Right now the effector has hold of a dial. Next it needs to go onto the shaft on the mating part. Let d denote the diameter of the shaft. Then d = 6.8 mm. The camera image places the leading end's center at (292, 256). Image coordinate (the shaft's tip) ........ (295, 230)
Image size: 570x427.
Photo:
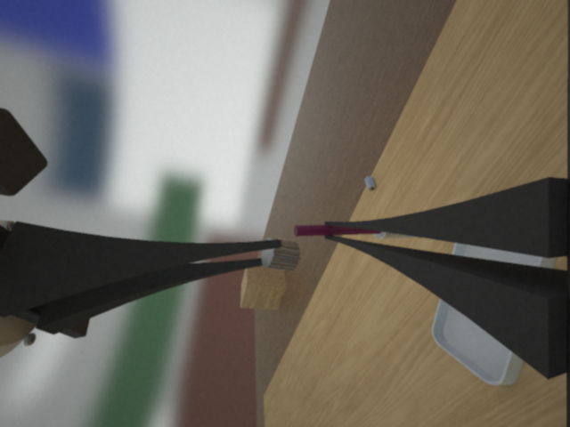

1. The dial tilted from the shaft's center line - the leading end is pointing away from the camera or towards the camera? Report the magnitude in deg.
12° away
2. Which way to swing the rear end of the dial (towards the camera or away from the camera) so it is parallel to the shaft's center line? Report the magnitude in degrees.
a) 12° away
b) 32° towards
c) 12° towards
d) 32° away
a
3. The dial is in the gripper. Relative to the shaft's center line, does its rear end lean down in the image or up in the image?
Up
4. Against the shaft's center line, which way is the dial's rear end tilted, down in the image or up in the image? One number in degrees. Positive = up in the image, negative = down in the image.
+11
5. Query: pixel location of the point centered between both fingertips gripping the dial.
(277, 252)
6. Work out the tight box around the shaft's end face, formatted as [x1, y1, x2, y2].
[294, 225, 297, 236]
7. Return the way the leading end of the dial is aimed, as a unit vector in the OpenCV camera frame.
[0.88, 0.22, 0.42]
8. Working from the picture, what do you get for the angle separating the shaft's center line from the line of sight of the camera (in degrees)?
72
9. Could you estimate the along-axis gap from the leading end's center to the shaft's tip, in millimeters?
2.6
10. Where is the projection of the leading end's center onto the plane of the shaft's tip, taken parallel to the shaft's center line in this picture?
(296, 256)
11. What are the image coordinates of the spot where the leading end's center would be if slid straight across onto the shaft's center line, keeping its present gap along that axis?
(291, 230)
